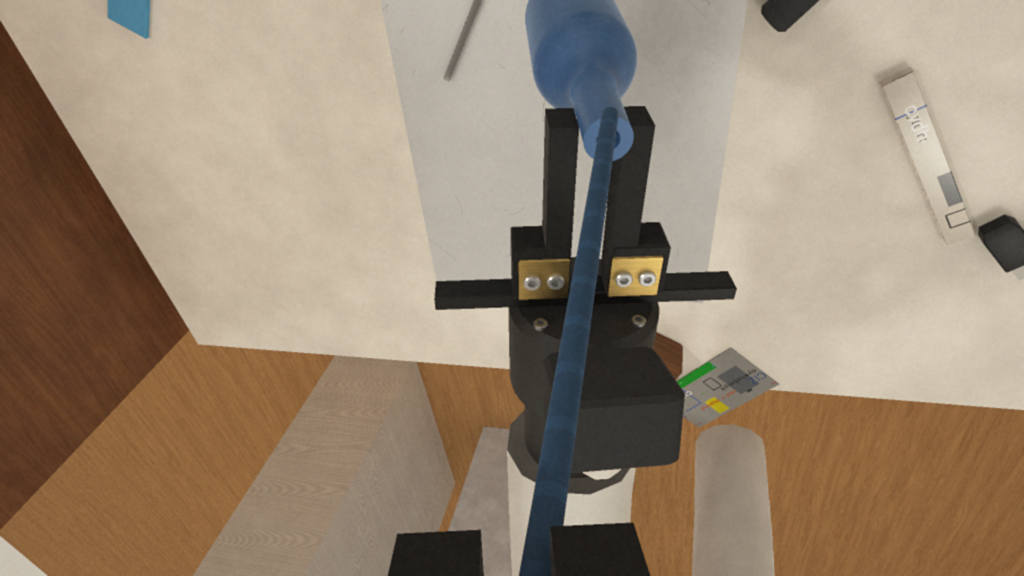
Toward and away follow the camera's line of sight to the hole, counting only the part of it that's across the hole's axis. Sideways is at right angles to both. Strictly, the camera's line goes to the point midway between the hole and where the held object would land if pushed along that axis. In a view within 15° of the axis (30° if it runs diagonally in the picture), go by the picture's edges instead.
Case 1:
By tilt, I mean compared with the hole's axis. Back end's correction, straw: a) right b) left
a
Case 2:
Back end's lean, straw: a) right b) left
b
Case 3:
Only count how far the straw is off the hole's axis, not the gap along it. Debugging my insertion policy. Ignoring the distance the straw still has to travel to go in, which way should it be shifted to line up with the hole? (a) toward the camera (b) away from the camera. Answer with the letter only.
b
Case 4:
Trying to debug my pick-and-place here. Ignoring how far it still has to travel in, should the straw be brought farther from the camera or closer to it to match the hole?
Farther
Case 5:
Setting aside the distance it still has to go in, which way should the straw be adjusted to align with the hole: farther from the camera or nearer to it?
Farther
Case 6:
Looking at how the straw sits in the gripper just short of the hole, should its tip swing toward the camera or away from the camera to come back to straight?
Its tip should swing 5° toward the camera.
